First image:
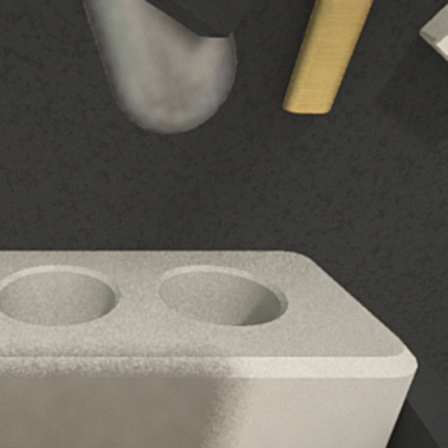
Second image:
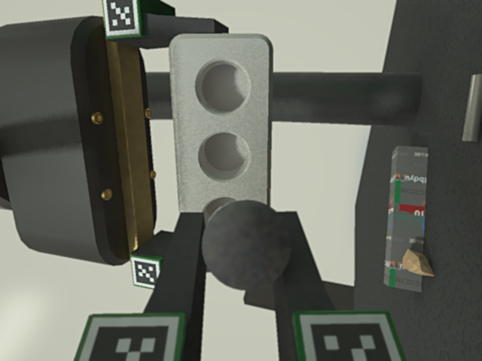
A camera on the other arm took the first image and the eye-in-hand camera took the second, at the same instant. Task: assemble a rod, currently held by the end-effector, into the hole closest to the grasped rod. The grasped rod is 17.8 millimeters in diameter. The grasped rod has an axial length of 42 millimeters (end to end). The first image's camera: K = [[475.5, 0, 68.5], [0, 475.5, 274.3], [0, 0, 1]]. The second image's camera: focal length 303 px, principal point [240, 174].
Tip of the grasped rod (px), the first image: [187, 128]
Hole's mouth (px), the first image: [218, 291]
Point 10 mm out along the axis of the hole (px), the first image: [227, 235]
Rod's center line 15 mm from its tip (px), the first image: [158, 23]
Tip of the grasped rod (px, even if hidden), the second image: [233, 229]
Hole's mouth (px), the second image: [225, 219]
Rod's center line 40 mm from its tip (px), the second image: [246, 243]
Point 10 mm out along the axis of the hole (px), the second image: [224, 229]
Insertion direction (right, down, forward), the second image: [-0.01, -0.25, 0.97]
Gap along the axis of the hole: 25.6 mm
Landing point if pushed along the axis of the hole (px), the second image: [234, 203]
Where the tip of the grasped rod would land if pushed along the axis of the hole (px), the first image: [171, 282]

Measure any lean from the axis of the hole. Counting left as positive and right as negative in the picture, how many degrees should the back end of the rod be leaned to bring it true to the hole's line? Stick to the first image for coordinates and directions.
-21°

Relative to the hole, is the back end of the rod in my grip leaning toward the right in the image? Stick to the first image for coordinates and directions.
No

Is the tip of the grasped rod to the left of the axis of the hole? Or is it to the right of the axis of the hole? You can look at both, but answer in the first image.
Left

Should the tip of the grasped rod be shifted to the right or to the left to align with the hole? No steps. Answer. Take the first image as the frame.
Right

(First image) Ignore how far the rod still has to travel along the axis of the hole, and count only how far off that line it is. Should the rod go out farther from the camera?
No

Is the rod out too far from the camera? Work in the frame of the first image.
Yes
